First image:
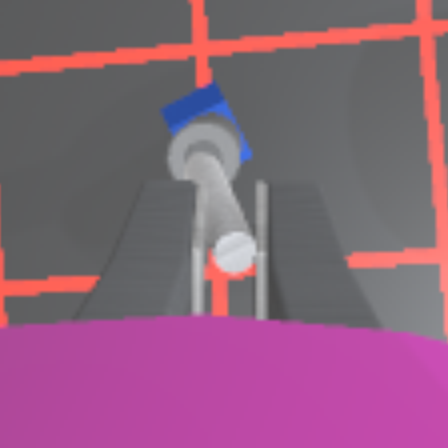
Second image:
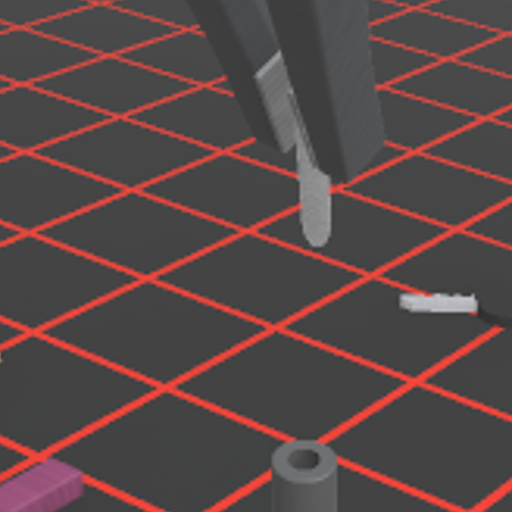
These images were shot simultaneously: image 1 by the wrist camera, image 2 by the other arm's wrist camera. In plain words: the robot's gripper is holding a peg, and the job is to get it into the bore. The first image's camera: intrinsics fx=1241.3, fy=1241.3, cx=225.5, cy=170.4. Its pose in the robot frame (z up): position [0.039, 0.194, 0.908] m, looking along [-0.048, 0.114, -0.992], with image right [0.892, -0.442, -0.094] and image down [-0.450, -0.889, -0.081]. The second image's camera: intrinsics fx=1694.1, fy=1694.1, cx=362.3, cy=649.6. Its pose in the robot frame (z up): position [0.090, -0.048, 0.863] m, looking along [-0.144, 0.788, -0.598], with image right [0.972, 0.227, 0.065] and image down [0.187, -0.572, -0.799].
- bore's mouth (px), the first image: (203, 158)
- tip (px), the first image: (199, 164)
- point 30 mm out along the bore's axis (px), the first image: (196, 171)
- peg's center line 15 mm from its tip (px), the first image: (216, 205)
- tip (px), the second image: (317, 239)
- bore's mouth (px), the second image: (304, 459)
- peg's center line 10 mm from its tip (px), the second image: (315, 199)
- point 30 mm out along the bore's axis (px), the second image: (304, 327)
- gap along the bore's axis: 47 mm
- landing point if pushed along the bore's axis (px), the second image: (316, 455)
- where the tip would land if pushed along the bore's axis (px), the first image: (209, 144)

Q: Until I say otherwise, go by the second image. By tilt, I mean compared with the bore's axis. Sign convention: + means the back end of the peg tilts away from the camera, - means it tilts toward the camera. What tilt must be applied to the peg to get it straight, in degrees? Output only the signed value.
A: +18

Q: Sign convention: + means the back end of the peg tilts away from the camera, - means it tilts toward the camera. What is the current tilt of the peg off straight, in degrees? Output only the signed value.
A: -18

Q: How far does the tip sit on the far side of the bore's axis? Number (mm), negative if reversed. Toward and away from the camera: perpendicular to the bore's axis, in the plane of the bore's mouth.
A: 1
